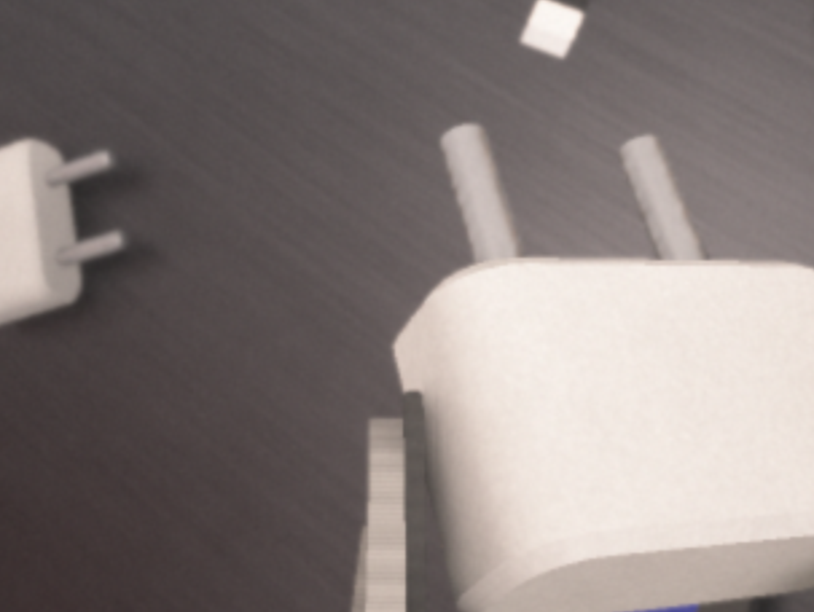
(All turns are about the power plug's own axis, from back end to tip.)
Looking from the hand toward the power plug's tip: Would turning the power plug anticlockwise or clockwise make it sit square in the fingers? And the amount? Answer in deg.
anticlockwise, 22°
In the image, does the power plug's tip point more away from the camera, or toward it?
away
